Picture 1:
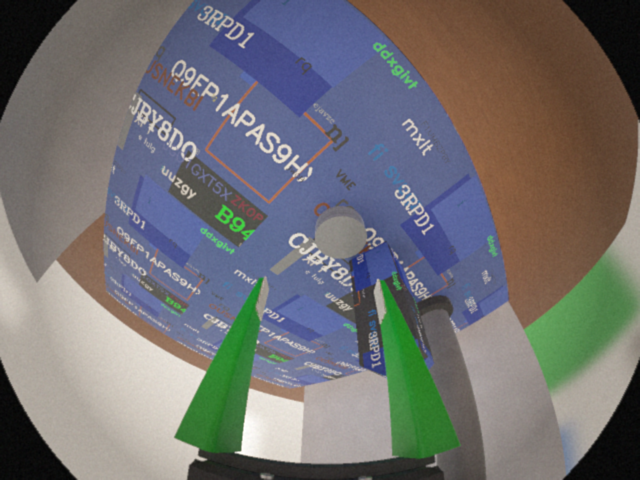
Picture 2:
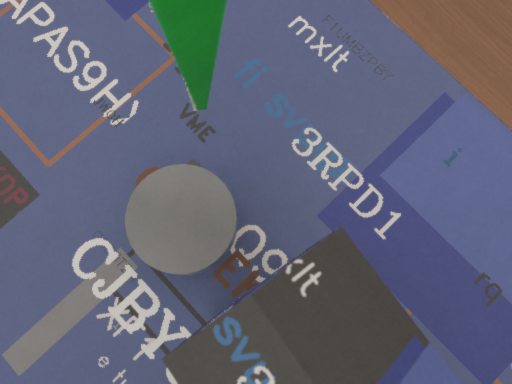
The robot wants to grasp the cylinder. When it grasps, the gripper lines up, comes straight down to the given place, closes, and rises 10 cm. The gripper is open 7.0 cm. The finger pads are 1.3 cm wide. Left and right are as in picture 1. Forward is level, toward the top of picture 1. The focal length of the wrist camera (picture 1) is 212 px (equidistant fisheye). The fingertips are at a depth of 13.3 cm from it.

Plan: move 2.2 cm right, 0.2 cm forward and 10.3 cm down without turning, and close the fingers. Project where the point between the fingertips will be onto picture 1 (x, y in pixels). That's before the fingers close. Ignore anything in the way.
(344, 207)

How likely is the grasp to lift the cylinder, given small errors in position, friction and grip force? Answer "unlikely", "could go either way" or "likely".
unlikely

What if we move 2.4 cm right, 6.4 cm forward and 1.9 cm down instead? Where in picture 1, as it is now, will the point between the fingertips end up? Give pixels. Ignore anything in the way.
(366, 177)

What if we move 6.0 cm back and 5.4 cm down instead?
(322, 284)

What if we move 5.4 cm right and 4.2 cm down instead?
(389, 245)

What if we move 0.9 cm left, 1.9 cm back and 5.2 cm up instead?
(304, 373)

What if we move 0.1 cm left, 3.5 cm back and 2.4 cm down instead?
(320, 291)

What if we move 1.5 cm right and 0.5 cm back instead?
(344, 290)

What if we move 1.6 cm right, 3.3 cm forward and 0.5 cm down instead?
(350, 238)

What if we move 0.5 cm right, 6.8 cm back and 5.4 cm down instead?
(326, 289)
